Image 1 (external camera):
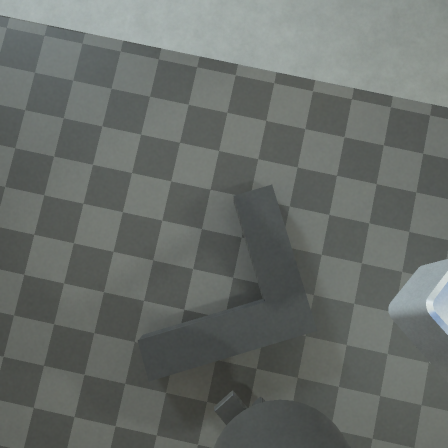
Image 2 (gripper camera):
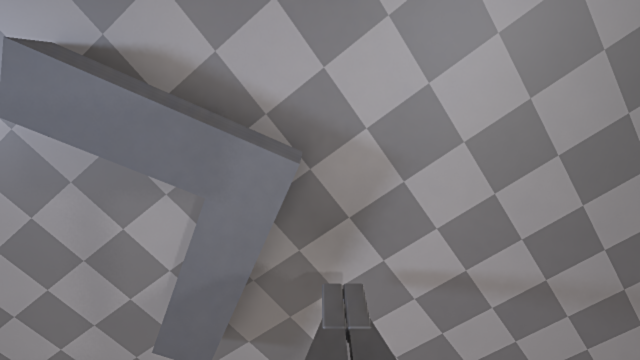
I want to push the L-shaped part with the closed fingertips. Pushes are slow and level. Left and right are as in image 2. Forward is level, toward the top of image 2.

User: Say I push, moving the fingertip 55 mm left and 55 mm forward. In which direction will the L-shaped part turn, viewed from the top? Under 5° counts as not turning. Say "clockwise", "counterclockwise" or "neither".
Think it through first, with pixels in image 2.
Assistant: The push goes from (342, 290) to (210, 181).
In image 2, it goes mostly left.
The center of mass is at (190, 210). Projected to the push's height, it's at (184, 215).
The push's line passes above the center of mass.
Pushing left, above the center of mass, turns it counterclockwise.
Answer: counterclockwise
